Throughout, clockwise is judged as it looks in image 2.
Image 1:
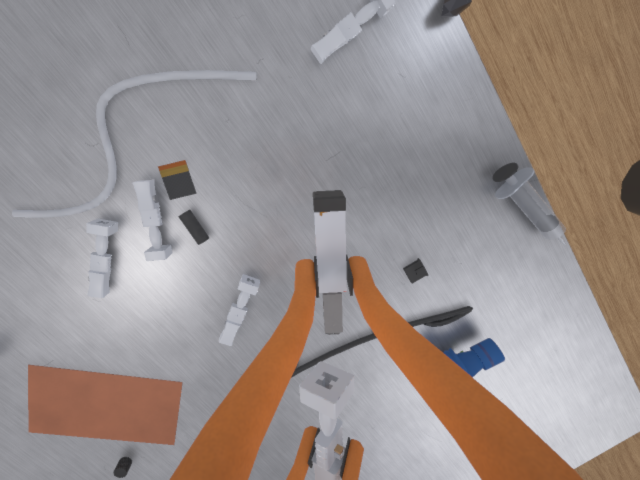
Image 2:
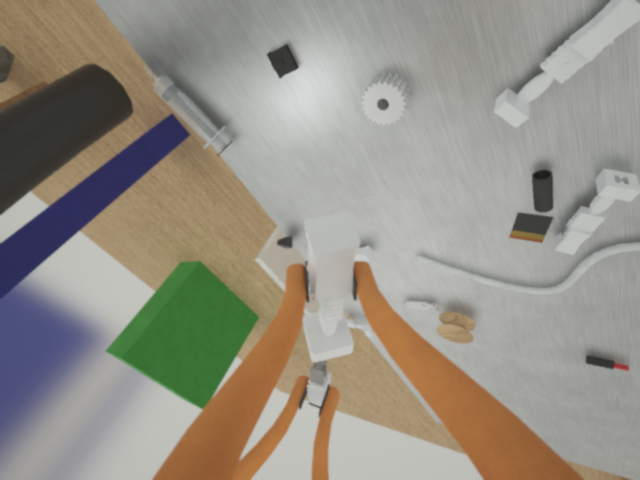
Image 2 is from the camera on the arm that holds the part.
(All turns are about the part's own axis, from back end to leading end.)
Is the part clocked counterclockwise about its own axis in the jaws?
yes
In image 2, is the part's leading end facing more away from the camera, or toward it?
away
